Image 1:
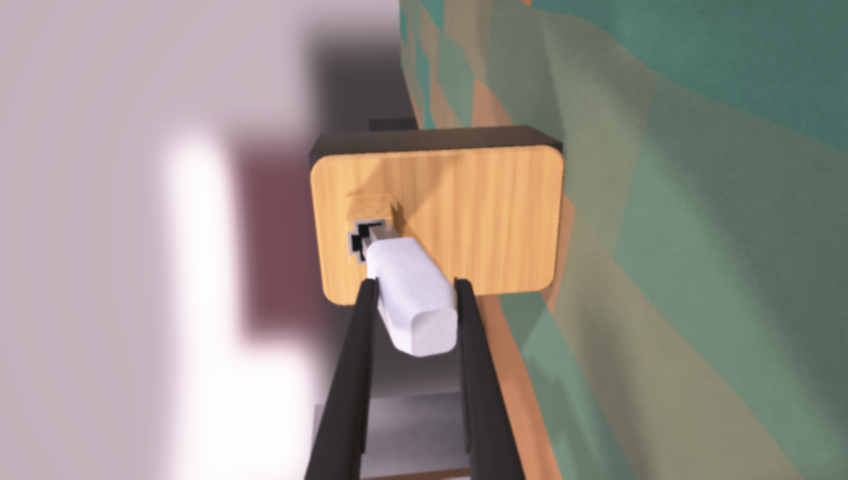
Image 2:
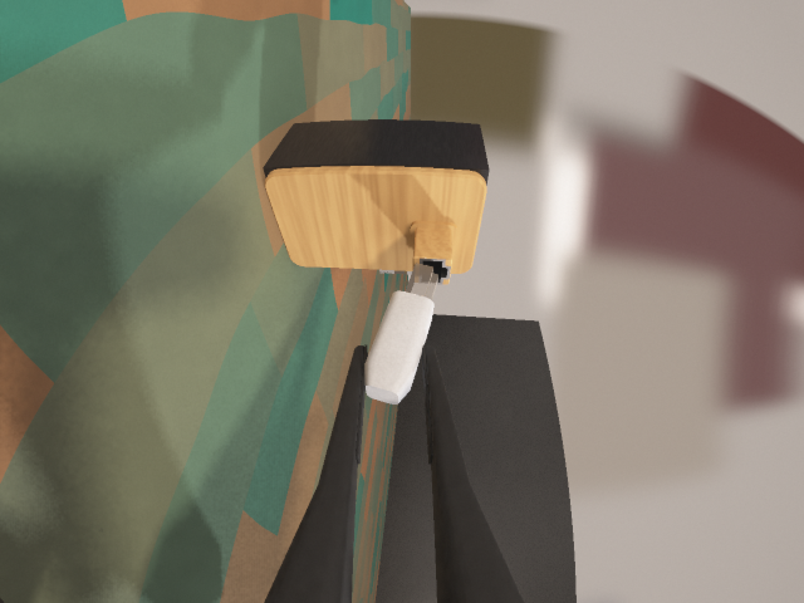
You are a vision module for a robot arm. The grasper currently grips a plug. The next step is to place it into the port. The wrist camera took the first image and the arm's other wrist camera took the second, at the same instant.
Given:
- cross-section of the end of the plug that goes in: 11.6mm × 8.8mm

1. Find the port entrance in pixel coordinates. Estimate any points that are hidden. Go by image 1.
(371, 242)

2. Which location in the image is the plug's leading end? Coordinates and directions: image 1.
(380, 243)

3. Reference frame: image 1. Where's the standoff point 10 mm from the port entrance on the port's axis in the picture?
(371, 255)

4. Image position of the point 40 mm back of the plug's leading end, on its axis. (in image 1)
(421, 311)

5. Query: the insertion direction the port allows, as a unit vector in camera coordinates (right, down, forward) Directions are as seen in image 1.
[-0.10, -0.37, 0.92]

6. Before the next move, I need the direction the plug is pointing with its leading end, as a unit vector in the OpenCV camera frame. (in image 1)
[-0.30, -0.36, 0.88]

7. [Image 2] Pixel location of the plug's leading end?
(423, 274)

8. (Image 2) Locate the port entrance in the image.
(431, 271)

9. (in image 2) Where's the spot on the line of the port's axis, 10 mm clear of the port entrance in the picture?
(430, 293)

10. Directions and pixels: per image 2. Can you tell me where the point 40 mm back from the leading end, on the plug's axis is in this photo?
(390, 369)

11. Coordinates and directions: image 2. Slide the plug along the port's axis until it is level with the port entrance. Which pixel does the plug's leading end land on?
(423, 271)

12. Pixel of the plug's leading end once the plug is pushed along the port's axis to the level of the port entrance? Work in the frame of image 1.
(380, 241)

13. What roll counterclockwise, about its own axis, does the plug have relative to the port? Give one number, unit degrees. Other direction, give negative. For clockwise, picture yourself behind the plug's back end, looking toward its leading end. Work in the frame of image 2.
-2.0

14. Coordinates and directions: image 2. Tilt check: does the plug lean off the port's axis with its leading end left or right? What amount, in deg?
Right, 11.7°

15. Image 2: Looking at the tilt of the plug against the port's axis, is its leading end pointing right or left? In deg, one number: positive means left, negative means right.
-11.7

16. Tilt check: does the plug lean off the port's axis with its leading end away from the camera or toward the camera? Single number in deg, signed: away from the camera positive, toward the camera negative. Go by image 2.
+1.0

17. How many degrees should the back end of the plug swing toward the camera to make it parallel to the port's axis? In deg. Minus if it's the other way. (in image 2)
-1.0

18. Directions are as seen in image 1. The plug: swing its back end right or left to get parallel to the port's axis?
Left

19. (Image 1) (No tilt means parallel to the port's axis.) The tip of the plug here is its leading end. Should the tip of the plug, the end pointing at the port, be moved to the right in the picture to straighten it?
Yes

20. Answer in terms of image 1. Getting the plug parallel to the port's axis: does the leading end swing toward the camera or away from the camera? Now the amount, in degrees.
Away, 0.5°

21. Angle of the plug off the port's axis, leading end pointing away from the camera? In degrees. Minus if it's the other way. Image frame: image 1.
-0.5
